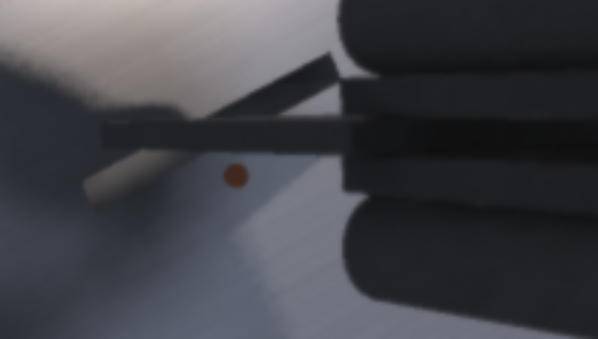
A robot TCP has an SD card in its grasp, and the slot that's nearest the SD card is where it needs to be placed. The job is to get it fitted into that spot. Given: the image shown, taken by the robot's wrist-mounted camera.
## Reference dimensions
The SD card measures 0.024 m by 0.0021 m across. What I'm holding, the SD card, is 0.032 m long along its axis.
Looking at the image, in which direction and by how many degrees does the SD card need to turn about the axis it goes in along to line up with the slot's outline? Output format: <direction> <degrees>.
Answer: counterclockwise 24

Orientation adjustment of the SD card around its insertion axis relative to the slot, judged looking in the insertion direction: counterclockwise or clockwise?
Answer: counterclockwise

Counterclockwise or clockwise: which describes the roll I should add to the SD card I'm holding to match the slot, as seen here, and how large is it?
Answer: Counterclockwise, 24°.

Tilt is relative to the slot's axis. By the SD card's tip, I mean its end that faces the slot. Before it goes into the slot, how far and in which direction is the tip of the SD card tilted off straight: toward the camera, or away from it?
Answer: 2° toward the camera

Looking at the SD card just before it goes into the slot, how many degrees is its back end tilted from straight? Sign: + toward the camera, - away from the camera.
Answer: -2°
